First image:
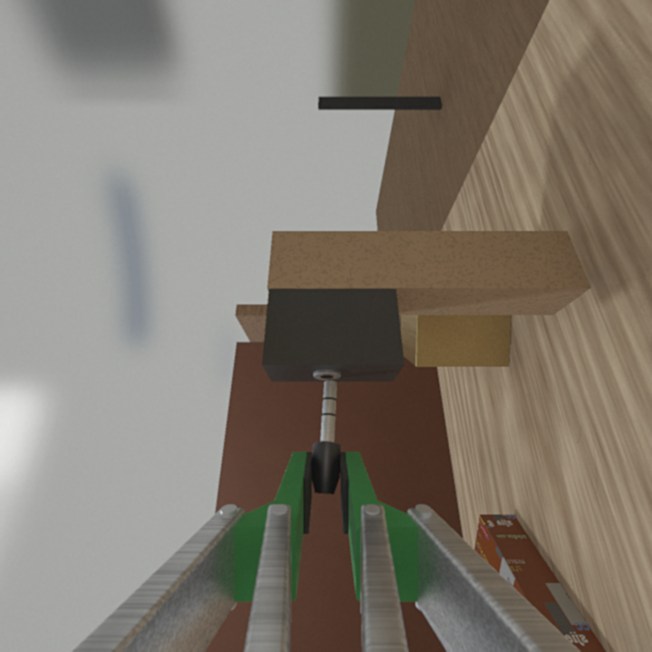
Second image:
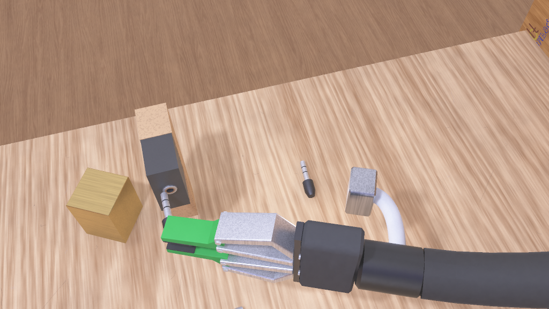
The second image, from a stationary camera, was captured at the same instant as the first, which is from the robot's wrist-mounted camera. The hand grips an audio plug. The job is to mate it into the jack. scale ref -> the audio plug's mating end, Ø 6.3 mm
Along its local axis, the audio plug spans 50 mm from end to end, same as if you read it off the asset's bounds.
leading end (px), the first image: (330, 380)
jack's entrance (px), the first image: (327, 376)
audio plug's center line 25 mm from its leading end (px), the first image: (327, 432)
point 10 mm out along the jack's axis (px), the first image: (327, 397)
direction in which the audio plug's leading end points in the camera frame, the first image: [0.06, -0.89, 0.45]
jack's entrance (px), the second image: (170, 190)
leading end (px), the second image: (163, 193)
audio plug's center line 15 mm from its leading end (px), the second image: (166, 206)
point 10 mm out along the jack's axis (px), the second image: (171, 199)
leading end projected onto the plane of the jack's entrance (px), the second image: (163, 193)
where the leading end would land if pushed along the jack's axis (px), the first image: (330, 380)
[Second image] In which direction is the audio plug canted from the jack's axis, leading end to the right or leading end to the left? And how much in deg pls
1.1 degrees left
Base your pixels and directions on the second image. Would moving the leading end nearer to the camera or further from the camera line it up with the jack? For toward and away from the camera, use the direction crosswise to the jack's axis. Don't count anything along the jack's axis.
nearer
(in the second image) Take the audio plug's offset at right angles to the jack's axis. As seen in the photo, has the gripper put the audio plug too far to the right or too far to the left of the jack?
It has put it too far to the left.
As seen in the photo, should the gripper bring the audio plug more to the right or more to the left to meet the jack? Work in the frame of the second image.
It should bring it more to the right.
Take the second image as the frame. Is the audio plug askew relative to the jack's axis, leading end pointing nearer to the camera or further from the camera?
further
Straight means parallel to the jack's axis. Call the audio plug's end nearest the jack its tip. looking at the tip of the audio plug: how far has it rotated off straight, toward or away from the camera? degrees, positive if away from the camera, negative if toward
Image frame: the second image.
+3.6°
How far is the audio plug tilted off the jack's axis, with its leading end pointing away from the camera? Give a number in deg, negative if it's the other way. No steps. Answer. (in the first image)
1.5
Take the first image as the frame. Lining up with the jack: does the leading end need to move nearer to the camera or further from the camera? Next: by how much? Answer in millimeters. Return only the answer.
6.2 mm nearer
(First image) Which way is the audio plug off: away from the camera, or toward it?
away
